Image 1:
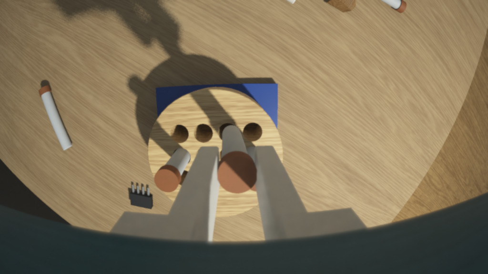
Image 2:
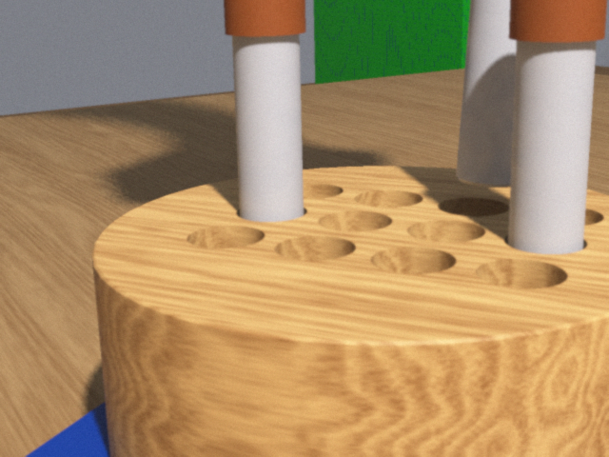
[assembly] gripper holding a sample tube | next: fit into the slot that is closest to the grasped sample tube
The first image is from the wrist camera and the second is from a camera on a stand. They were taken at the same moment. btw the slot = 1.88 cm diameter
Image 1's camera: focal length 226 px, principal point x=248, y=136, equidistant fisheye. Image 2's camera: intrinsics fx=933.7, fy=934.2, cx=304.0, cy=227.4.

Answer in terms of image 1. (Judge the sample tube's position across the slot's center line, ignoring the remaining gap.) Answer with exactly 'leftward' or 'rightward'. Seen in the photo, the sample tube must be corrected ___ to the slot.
leftward
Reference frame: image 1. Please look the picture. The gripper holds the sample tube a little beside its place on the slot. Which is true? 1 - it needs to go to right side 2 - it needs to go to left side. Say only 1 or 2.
2
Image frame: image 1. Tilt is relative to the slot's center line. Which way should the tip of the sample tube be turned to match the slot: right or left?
Right
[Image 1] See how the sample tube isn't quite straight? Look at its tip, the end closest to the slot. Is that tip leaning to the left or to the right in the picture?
Left
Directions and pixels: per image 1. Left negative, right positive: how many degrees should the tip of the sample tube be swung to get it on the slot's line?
3°
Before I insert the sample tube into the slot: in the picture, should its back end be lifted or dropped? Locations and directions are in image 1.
Dropped
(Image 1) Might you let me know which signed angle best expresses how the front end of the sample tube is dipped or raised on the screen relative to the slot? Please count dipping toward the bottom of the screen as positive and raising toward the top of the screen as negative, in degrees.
+2°
